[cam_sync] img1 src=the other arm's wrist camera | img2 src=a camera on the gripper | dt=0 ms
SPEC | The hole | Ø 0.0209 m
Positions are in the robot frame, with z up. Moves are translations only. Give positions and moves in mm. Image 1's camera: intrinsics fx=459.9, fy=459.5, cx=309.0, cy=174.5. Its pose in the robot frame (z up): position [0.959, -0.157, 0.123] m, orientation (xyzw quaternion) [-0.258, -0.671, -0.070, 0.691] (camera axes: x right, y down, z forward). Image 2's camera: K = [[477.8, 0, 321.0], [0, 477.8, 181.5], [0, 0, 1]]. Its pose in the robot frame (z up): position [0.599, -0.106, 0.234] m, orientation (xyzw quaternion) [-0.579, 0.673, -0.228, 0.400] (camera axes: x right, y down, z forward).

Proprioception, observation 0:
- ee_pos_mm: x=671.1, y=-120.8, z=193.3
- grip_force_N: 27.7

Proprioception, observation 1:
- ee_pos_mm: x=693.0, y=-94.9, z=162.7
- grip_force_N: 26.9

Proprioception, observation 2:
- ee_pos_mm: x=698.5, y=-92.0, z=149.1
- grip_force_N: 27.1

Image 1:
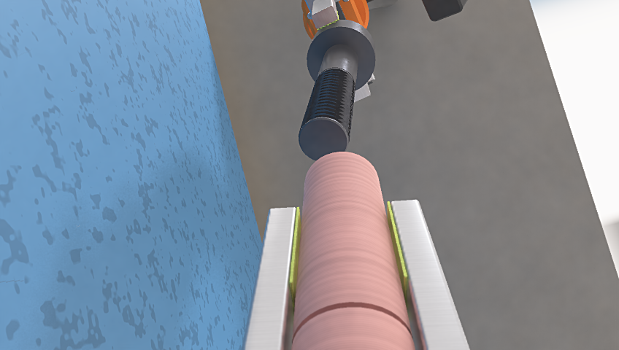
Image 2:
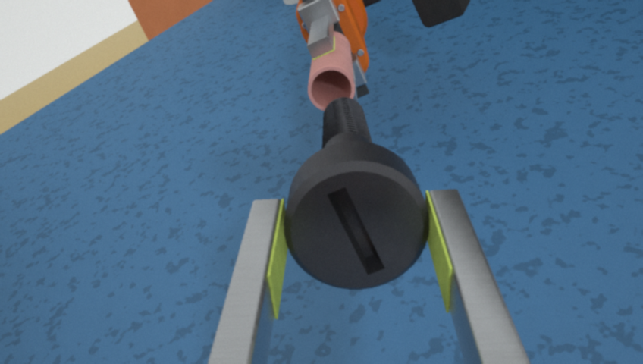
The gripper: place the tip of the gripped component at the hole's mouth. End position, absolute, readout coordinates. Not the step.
x=726.7, y=-87.1, z=150.8

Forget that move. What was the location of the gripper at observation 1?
x=693.0, y=-94.9, z=162.7
